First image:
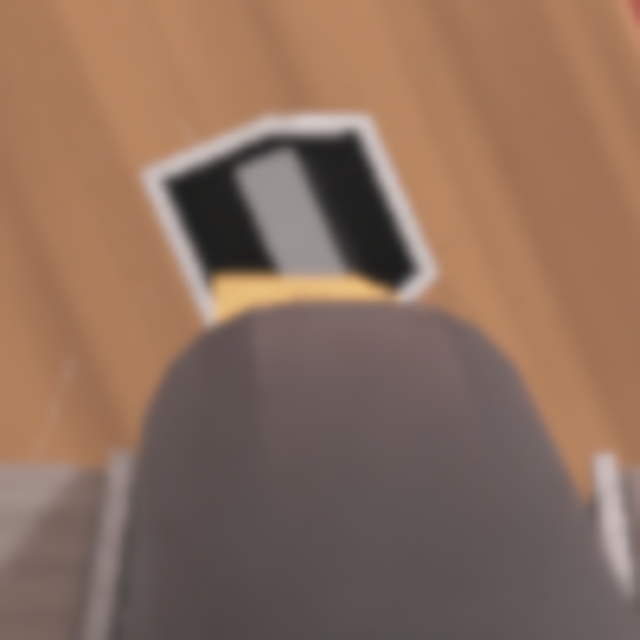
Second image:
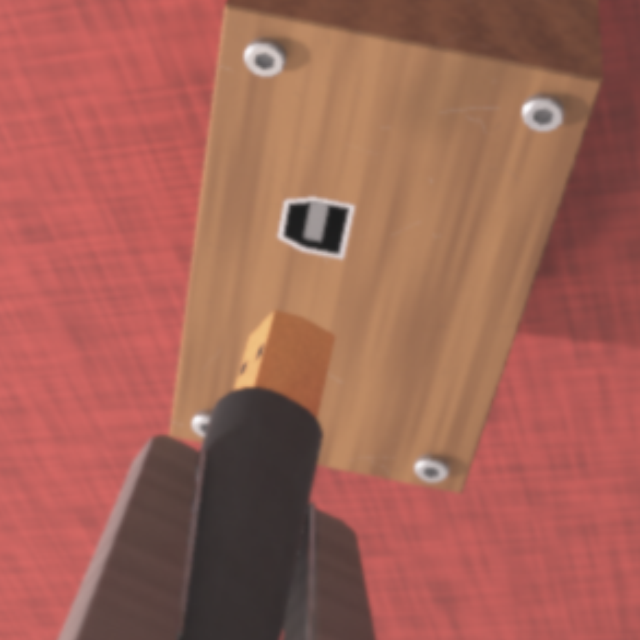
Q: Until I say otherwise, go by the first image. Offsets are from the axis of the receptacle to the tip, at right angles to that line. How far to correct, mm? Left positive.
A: 1.2 mm
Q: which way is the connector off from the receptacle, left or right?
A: right
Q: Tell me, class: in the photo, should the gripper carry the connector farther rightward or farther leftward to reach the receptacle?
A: It should carry it farther leftward.
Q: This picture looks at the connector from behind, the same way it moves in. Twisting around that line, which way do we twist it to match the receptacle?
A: Counterclockwise.
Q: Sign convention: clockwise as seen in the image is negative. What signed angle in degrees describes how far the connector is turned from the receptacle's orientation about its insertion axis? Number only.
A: -24
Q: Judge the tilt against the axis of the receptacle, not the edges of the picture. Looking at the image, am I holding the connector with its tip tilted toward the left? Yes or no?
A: Yes
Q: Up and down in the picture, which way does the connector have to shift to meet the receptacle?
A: Up
